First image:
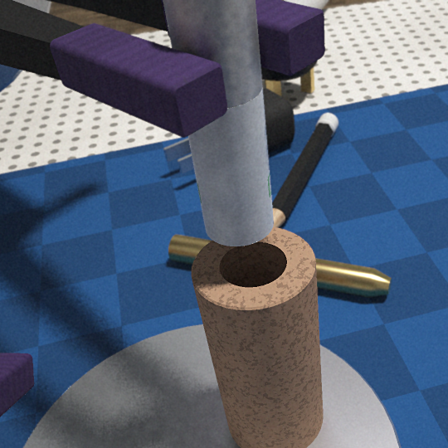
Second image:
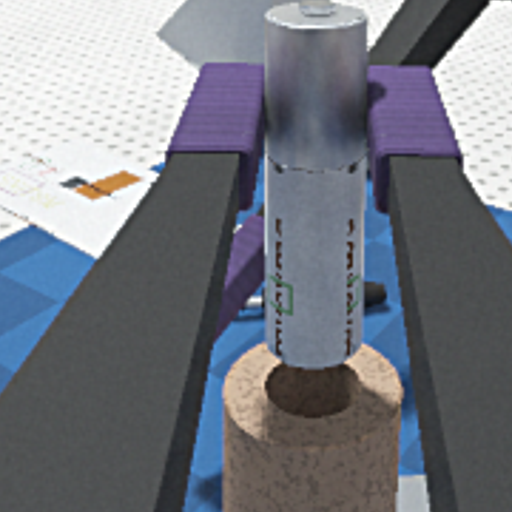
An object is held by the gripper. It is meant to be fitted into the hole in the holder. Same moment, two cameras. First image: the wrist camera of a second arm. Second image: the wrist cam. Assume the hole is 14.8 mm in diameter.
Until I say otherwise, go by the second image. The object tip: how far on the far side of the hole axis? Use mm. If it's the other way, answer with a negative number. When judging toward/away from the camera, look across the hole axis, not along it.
-2.5

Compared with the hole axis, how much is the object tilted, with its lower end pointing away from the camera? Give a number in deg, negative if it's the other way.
-1

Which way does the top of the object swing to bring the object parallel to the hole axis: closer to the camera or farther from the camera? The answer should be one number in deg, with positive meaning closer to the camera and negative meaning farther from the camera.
+1

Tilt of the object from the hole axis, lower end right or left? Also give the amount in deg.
1° right
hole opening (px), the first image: (253, 263)
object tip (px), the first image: (239, 225)
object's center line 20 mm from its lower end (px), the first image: (228, 140)
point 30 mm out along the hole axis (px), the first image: (235, 140)
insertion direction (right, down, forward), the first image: [0.08, 0.71, 0.70]
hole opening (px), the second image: (313, 384)
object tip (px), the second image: (313, 340)
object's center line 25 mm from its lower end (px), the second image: (315, 182)
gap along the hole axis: 9.2 mm
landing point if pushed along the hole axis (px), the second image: (312, 395)
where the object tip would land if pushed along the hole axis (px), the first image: (245, 259)

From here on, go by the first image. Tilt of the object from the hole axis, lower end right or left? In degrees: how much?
1° left

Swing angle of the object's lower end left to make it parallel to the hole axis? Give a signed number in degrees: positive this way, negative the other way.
-1
